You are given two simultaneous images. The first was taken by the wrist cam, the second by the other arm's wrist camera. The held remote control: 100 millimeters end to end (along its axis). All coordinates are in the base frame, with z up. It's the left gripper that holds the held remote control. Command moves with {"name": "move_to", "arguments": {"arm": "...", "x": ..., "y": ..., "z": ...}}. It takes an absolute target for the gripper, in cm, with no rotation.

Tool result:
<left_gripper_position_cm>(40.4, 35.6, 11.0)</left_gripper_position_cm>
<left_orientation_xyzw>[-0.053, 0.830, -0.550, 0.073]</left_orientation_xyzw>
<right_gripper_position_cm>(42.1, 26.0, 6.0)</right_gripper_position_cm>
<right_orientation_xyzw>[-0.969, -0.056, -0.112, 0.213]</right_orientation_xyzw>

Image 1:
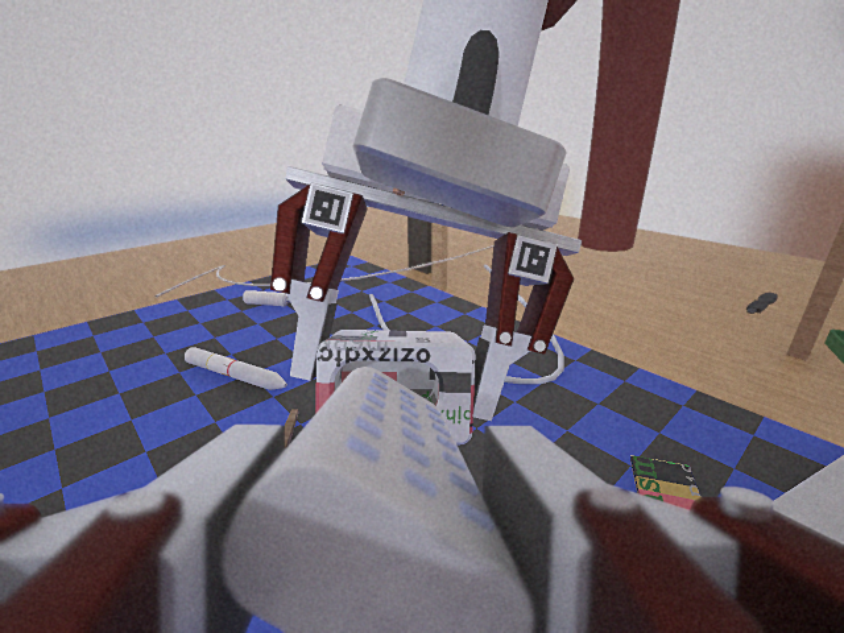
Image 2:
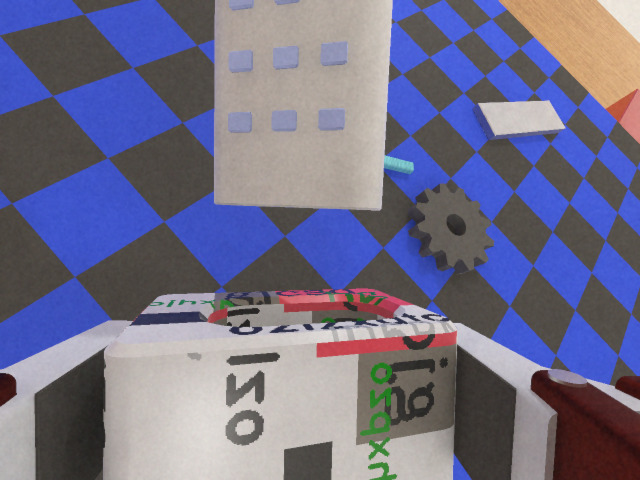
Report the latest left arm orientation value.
[-0.053, 0.830, -0.550, 0.073]
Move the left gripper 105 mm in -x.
{"name": "move_to", "arguments": {"arm": "left", "x": 29.9, "y": 35.6, "z": 11.0}}
